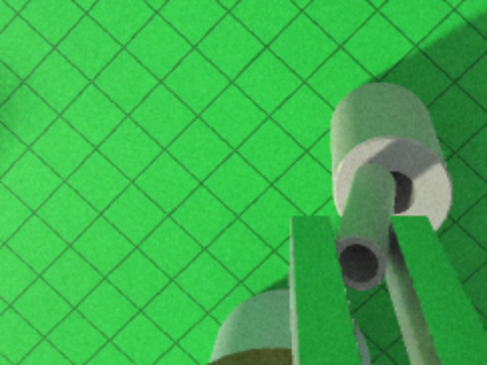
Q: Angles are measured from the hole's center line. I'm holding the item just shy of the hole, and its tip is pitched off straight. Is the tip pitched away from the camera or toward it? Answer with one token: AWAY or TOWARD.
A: AWAY

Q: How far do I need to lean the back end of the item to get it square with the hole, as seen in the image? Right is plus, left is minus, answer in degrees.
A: 6.8°

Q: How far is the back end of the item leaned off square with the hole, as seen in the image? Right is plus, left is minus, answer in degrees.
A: -6.8°

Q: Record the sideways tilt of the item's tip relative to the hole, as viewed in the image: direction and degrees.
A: Right, 6.8°

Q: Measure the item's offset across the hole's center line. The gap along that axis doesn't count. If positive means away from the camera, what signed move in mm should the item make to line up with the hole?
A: +2.0 mm

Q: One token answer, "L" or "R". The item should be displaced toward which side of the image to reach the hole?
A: R

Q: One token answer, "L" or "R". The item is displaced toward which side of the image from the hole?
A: L
